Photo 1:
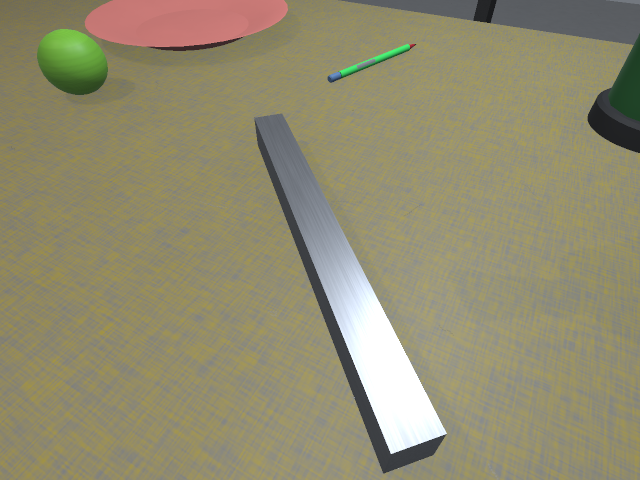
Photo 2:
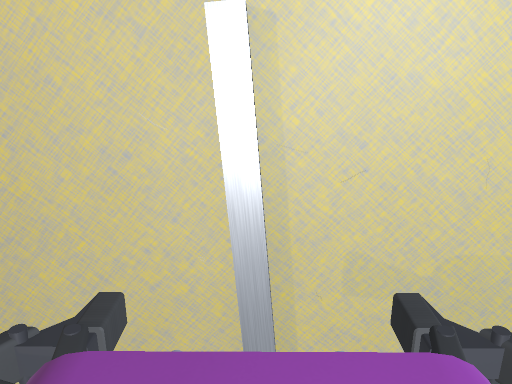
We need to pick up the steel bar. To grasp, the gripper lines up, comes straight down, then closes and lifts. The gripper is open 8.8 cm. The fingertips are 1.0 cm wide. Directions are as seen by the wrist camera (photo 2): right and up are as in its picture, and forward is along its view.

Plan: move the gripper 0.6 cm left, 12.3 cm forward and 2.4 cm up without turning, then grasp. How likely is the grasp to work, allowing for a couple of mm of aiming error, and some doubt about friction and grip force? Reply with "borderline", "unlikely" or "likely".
borderline
